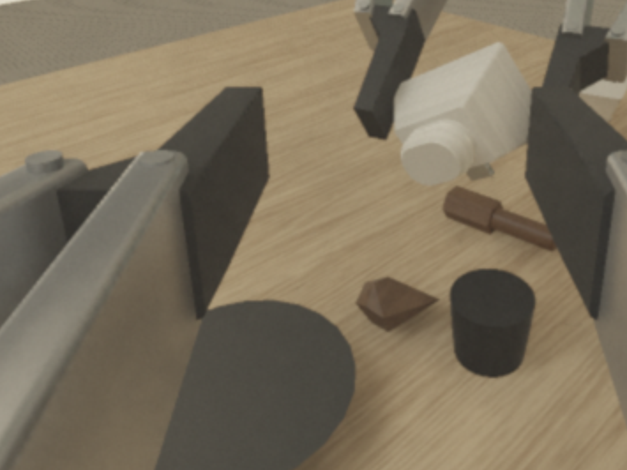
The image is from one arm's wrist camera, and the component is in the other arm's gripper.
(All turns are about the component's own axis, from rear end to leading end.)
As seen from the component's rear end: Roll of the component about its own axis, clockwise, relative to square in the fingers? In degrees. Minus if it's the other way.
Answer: 31

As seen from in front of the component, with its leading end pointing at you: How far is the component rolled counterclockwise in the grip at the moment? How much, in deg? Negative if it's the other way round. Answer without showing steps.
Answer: 31

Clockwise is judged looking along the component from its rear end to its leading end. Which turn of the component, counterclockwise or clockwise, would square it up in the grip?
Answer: counterclockwise

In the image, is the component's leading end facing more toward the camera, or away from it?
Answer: toward

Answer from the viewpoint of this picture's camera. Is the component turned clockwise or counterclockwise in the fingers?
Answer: counterclockwise
